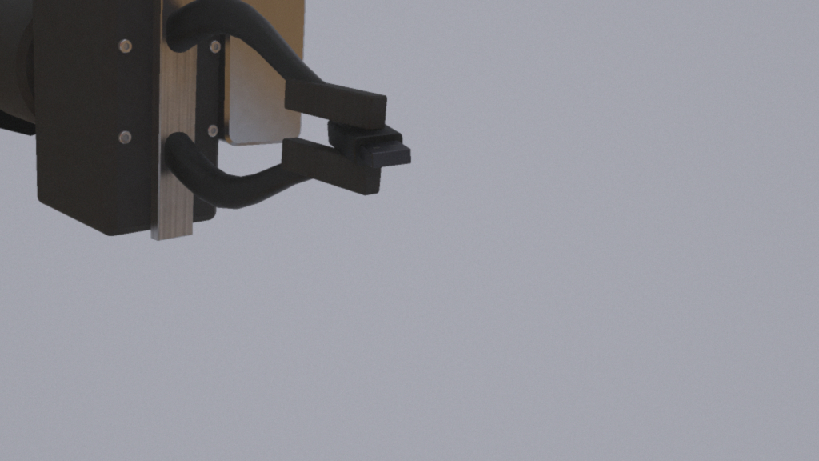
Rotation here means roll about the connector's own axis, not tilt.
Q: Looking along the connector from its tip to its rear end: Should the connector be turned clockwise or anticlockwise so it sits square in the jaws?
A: clockwise

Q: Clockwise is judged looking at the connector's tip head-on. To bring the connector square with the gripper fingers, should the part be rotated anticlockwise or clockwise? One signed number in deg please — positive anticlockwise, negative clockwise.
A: -8

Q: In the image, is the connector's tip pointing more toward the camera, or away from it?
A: toward
